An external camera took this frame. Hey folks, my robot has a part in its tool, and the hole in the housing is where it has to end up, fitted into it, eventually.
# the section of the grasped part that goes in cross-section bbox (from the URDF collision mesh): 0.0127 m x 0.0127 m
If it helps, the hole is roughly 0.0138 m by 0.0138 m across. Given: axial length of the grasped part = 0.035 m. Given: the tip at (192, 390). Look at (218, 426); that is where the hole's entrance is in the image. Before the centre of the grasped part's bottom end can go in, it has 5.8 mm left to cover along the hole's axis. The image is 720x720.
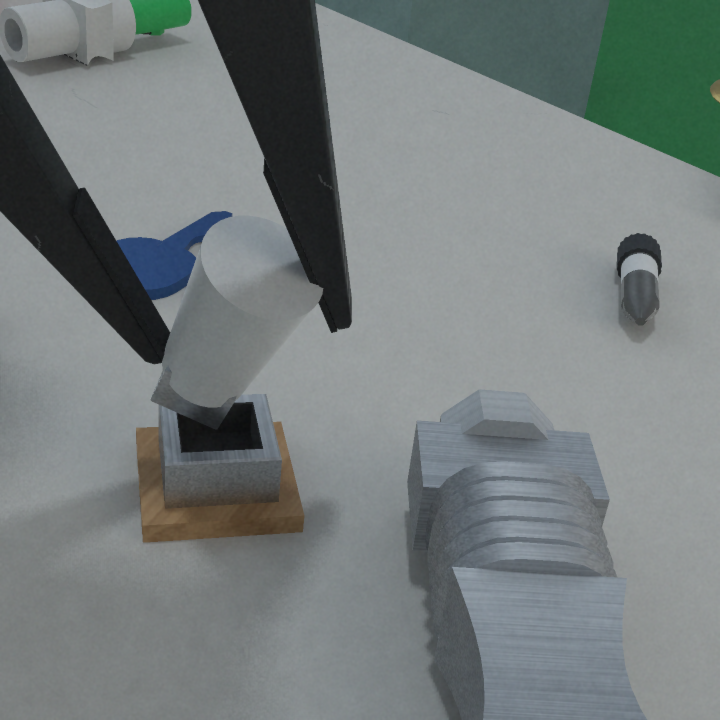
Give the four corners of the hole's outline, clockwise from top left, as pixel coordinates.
(177, 405), (251, 402), (261, 448), (182, 451)

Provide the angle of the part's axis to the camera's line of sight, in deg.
40 degrees

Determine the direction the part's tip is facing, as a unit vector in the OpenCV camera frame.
[-0.42, 0.58, 0.70]

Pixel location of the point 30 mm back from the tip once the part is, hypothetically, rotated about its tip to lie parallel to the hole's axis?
(196, 239)

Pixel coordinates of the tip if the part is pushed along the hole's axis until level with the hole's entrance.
(192, 416)

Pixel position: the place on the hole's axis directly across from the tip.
(219, 400)

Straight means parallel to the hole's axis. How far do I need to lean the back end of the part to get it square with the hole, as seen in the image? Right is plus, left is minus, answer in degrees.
-18°

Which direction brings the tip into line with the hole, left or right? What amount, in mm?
Right, 4.7 mm

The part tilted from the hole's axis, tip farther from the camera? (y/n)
Yes

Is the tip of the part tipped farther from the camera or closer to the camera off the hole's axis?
Farther

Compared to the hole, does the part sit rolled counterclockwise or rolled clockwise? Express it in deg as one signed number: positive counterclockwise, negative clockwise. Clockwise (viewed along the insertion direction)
-18

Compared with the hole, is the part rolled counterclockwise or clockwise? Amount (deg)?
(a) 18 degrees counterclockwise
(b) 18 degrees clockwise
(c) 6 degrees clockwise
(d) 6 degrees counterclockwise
b

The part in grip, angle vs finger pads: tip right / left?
Left

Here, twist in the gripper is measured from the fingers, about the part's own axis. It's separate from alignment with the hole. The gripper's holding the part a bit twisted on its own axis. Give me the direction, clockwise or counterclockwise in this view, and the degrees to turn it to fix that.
Counterclockwise, 12°

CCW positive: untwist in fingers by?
+12°

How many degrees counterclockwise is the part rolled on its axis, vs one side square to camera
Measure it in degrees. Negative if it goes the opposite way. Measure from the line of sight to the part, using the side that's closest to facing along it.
7

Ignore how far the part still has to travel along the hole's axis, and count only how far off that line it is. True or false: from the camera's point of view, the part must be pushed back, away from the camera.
False

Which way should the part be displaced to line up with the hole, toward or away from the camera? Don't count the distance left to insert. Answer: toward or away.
toward

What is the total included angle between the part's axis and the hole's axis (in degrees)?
26 degrees
